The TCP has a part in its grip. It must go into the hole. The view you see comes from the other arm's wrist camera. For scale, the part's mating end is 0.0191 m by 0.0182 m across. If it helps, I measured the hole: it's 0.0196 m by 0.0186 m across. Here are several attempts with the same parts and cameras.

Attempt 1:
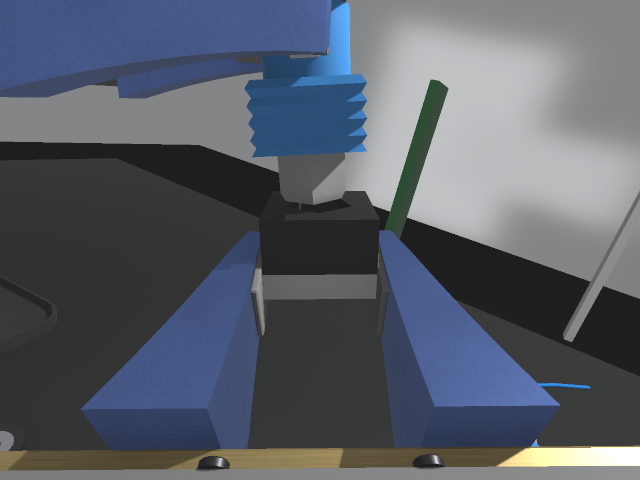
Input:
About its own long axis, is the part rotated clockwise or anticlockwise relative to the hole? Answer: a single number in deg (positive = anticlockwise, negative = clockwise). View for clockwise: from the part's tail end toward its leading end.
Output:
0

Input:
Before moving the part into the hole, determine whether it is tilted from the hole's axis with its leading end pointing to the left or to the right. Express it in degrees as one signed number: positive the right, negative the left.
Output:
2

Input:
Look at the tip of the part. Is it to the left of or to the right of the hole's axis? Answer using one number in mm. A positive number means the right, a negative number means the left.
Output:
-2

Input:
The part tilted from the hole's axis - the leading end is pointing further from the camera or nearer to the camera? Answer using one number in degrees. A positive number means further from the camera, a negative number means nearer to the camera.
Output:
0

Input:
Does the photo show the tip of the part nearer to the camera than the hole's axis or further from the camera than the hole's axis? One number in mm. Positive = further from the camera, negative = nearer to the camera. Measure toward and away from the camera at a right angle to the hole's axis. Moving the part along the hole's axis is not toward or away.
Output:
-1

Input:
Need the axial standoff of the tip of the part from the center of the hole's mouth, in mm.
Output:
2

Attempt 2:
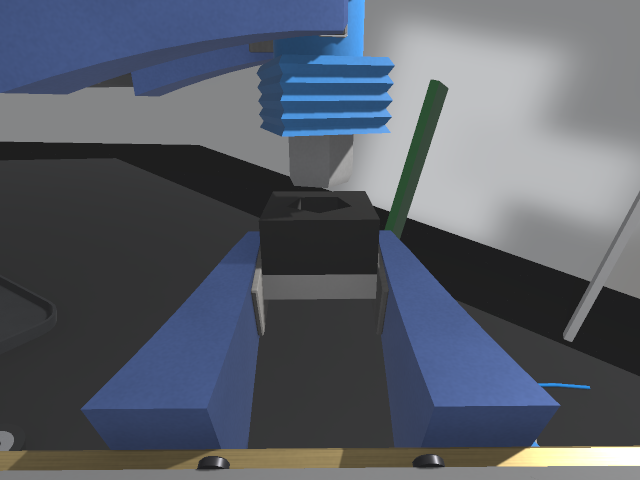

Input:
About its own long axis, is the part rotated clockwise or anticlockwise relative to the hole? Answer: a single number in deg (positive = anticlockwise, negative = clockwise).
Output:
17

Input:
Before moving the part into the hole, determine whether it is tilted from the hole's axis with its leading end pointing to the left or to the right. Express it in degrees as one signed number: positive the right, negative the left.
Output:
0

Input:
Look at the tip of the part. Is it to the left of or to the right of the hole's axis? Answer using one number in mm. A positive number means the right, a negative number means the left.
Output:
0

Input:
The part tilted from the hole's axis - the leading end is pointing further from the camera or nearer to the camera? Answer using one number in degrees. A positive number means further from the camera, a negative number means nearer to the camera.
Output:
0

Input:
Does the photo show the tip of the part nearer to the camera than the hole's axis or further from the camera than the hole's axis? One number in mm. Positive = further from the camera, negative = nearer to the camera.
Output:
0

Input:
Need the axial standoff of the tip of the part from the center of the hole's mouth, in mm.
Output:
7

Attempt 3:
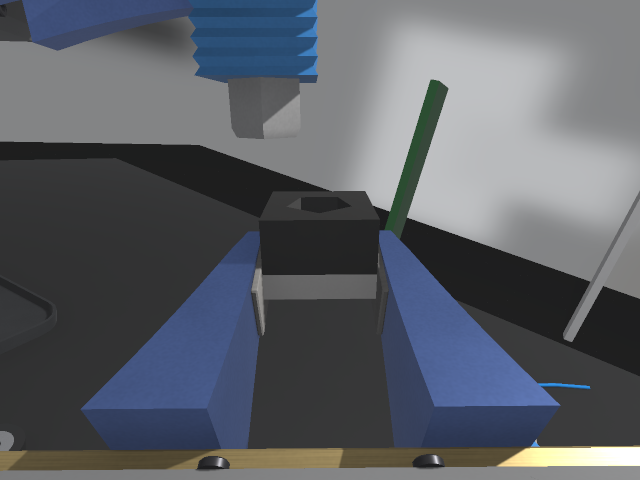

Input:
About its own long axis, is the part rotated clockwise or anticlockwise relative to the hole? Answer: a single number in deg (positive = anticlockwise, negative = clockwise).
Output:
1

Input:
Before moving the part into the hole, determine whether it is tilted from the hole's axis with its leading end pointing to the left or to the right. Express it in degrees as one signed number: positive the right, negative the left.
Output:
0

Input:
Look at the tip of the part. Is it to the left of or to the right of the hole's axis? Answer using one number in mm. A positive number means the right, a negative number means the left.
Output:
-15

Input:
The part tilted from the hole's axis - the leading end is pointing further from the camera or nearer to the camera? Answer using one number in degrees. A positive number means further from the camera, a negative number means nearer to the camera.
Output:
-1

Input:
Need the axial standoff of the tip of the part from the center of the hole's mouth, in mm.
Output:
20

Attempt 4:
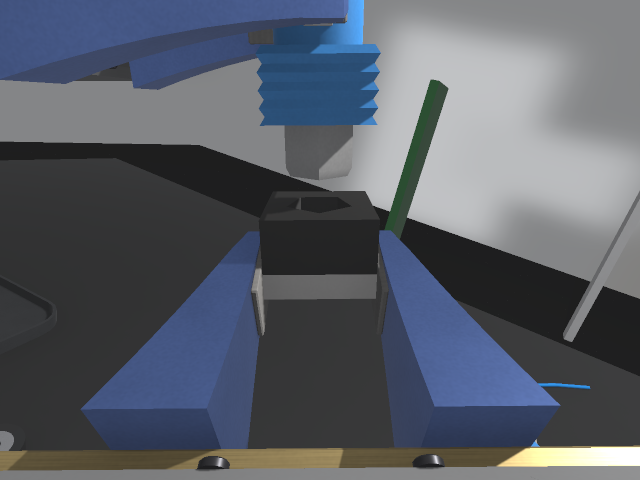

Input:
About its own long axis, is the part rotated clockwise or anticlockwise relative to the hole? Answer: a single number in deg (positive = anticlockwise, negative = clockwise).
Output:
0

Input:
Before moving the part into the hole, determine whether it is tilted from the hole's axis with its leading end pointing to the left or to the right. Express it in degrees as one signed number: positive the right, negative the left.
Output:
0

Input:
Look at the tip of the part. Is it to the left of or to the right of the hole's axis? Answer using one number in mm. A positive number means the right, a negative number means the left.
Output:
0

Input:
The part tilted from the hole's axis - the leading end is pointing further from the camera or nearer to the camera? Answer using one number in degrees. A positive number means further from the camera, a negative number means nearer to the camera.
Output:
0

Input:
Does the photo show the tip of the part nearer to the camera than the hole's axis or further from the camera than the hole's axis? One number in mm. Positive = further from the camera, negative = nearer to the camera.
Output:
0

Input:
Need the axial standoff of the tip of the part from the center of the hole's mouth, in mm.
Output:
9

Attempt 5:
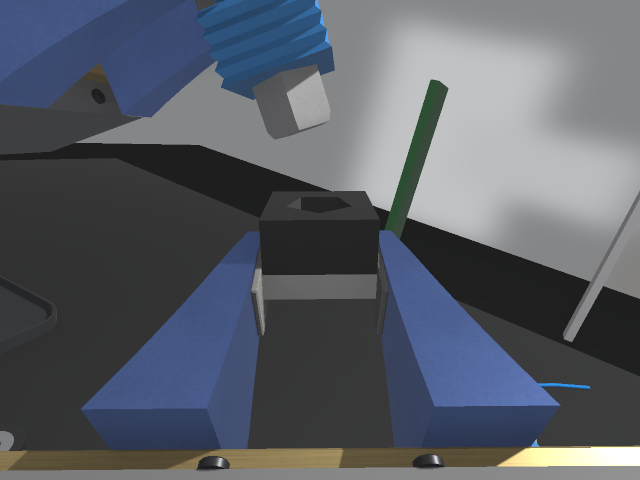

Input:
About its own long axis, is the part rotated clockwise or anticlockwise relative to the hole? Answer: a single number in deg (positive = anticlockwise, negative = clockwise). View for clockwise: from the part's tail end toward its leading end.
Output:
-3

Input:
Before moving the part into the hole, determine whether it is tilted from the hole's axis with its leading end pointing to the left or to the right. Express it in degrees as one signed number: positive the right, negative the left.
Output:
17

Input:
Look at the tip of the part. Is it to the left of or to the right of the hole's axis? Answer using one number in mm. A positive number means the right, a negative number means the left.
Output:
-5

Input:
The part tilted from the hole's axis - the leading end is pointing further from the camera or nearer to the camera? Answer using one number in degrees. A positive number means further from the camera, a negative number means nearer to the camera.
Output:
-6

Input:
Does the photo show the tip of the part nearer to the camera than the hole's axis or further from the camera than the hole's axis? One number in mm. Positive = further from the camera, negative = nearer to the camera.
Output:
3

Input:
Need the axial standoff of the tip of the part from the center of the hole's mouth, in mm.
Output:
22

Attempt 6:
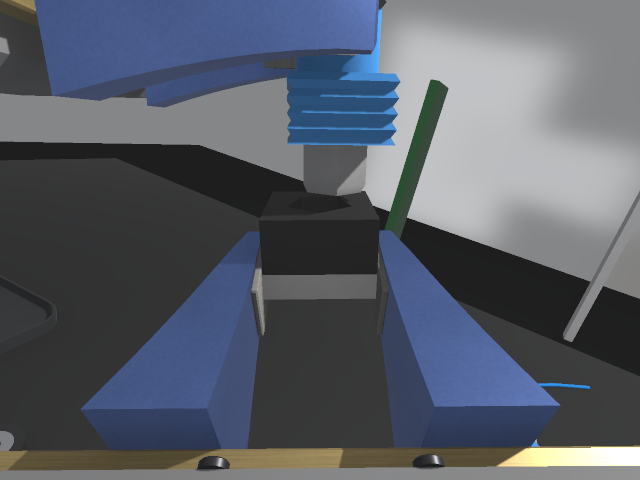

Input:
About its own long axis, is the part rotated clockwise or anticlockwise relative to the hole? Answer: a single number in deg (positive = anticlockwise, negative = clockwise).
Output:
4

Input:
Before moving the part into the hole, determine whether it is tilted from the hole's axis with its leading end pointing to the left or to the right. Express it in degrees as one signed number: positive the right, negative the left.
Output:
-1

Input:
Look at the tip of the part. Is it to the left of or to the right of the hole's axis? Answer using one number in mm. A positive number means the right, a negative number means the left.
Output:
4

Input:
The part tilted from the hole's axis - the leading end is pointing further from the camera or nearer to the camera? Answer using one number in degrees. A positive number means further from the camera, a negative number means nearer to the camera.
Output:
-3

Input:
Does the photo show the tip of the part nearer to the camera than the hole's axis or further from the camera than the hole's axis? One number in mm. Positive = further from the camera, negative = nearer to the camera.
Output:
5

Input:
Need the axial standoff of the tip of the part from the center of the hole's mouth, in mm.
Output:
3

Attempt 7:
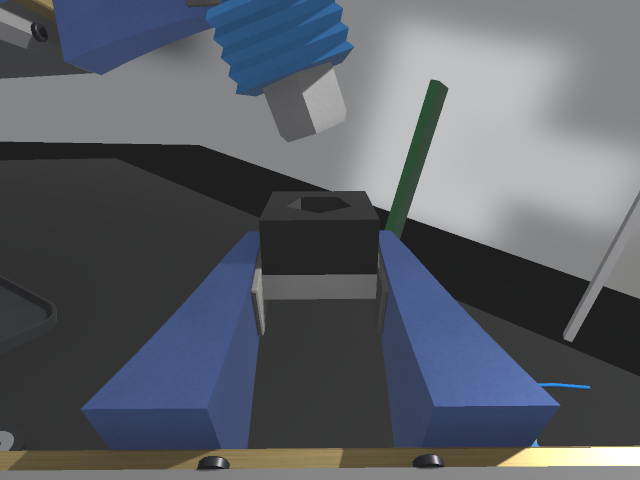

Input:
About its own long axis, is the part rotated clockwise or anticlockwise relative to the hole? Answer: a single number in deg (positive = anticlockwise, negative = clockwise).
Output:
1

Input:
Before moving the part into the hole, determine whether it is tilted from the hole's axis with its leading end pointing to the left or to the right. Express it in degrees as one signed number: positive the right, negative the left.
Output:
19

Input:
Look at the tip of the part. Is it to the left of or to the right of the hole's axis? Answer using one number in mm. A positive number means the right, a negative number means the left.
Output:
-1

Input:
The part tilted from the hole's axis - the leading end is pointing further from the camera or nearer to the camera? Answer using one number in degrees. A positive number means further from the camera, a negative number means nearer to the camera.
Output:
0

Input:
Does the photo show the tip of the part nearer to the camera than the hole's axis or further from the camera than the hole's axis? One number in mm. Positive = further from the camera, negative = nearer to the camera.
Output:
-3

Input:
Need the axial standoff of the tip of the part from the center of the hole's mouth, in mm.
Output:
22

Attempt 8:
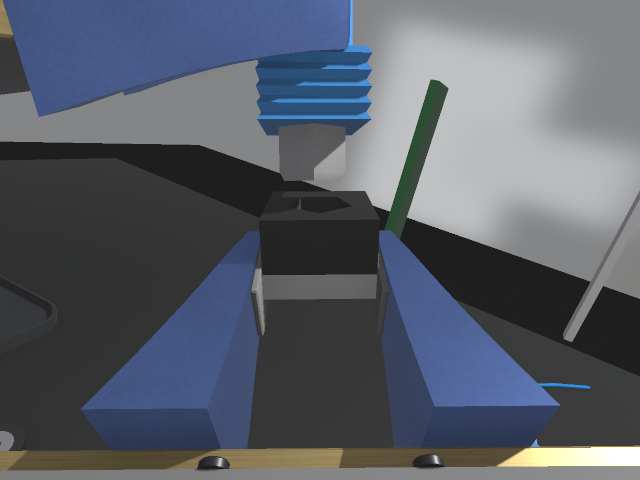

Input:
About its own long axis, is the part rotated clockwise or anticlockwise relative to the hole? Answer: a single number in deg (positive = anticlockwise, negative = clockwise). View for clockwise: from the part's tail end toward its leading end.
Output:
4

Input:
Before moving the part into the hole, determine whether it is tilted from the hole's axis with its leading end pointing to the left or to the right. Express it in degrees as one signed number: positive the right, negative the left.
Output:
0

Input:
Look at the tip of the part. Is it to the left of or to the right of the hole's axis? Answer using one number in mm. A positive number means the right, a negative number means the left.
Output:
-2

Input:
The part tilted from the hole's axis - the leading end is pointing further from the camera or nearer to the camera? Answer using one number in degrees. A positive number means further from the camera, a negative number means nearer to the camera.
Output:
-12

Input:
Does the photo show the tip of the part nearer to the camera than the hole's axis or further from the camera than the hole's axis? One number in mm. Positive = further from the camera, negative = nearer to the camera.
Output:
0

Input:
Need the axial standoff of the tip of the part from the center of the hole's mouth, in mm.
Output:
7
